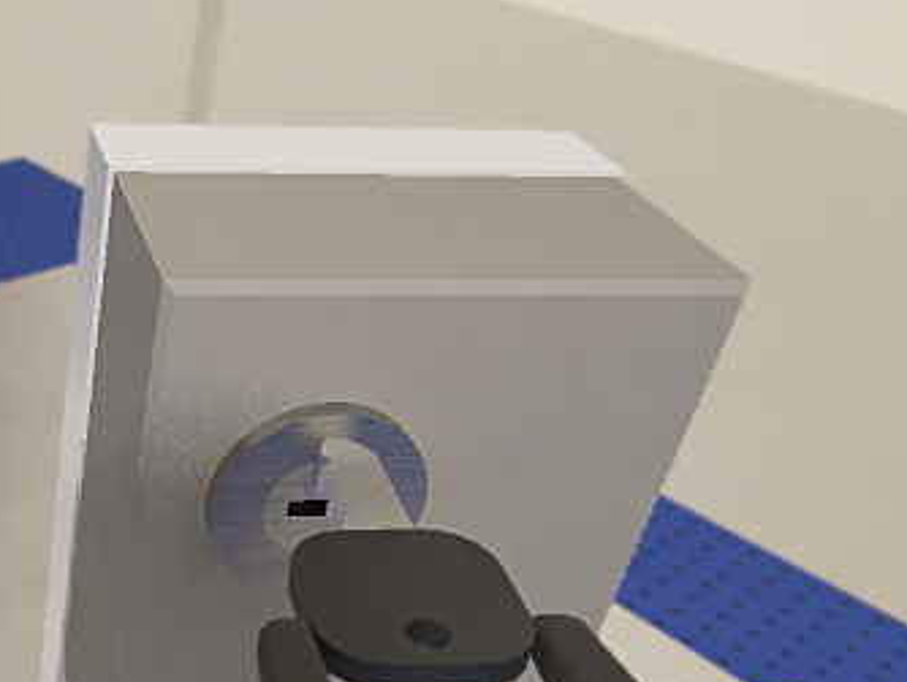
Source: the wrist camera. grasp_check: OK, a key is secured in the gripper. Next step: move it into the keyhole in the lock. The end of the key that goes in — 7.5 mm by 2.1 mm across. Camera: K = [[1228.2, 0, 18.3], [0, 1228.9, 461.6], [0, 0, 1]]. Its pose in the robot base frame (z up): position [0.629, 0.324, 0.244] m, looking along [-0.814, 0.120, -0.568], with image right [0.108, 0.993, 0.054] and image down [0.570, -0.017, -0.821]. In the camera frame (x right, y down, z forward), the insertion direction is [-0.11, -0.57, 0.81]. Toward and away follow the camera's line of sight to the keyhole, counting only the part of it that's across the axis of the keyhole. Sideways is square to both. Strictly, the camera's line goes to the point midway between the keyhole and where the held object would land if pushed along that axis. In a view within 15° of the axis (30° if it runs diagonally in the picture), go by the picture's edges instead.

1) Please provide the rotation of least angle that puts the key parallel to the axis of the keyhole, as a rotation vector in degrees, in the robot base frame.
[0, 3, 5]

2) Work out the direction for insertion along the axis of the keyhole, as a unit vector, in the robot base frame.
[-1.00, 0.00, 0.00]

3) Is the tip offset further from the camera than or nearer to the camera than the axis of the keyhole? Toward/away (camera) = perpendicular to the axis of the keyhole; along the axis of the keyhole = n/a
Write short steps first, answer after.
Tip at (334, 446), keyhole at (318, 507)
Gap along the axis ≈ 0.3 mm
Pushed straight in, it lands at (333, 445)
Its miss has a component of 49.4 px nearer to the camera
Scale that way ≈ 6.58 px/mm
Offset = 49.4 / 6.58 = 7.5 mm
Final answer: Nearer

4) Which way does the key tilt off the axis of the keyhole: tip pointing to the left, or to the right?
Right

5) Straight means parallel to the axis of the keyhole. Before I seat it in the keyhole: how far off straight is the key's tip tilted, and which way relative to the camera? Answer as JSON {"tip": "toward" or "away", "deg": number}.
{"tip": "away", "deg": 5}

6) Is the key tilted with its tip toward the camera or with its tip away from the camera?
It's tilted 5° with its tip away from the camera.
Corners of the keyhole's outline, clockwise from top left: (289, 500), (352, 499), (348, 514), (285, 516)
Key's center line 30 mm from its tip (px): (410, 614)
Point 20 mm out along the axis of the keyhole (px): (377, 622)
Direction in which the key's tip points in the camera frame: [-0.02, -0.53, 0.85]
